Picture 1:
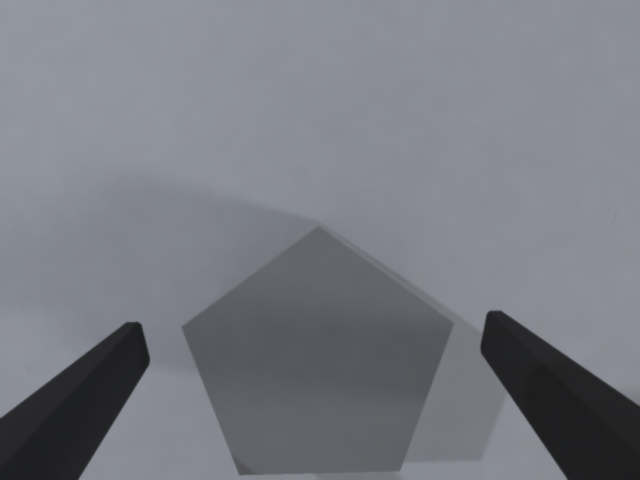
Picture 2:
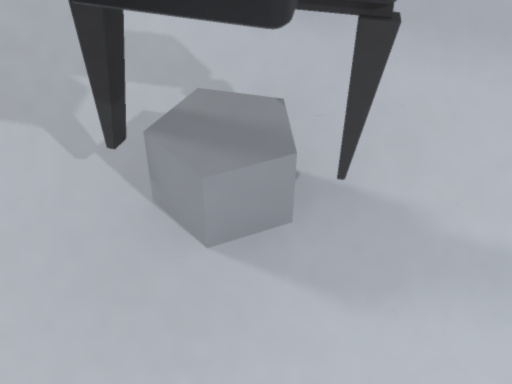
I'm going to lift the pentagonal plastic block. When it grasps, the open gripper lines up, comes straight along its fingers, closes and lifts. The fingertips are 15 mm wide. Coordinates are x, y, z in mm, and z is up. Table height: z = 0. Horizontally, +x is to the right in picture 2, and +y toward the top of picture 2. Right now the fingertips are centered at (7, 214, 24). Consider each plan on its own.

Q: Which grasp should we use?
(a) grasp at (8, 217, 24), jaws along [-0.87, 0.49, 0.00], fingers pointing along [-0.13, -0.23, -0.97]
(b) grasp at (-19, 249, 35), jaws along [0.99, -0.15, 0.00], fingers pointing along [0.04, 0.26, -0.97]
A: (a)

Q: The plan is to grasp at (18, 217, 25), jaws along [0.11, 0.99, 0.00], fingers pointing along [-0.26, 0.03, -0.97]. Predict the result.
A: It's held firmly, and lifts cleanly.

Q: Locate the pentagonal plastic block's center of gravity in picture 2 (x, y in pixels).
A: (226, 163)

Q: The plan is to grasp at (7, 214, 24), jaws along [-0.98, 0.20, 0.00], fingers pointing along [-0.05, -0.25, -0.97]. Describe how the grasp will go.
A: It's held firmly, and lifts cleanly.

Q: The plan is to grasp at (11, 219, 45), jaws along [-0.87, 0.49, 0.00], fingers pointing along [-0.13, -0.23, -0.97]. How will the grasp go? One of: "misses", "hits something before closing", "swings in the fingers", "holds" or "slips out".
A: misses

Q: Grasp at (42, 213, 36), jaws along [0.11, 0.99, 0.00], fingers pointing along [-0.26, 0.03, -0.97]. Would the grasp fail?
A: Yes
